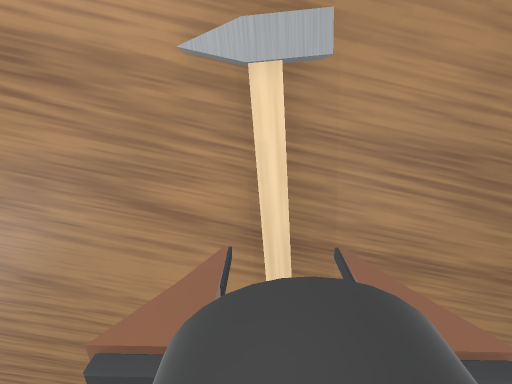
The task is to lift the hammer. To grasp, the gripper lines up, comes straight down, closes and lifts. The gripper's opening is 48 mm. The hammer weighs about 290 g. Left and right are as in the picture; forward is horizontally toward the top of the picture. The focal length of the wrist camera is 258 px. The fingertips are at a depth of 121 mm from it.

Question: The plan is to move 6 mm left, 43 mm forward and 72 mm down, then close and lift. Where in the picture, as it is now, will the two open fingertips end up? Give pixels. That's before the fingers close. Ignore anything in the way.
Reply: (232, 138) and (303, 138)

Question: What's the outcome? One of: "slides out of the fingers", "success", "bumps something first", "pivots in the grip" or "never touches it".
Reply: success

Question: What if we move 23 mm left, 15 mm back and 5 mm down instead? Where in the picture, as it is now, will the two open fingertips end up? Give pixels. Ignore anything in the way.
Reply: (190, 269) and (283, 270)

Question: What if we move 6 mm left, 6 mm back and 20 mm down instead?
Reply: (226, 240) and (313, 240)
